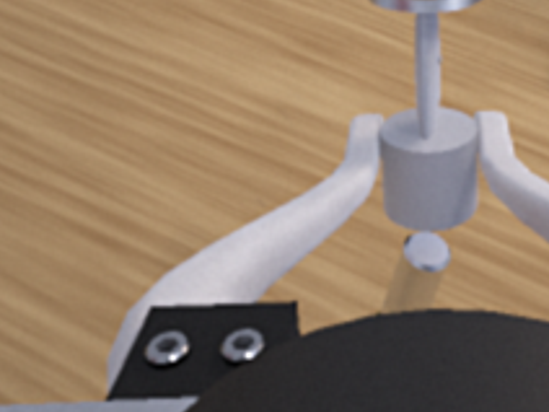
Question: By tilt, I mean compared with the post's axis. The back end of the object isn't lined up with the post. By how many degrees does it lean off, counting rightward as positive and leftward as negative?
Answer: -18°

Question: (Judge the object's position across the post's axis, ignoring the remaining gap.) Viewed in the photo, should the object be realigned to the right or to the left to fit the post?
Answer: Right

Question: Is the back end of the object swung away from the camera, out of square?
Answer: Yes

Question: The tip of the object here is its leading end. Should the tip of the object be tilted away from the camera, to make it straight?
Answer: Yes

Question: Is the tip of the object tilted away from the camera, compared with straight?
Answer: No
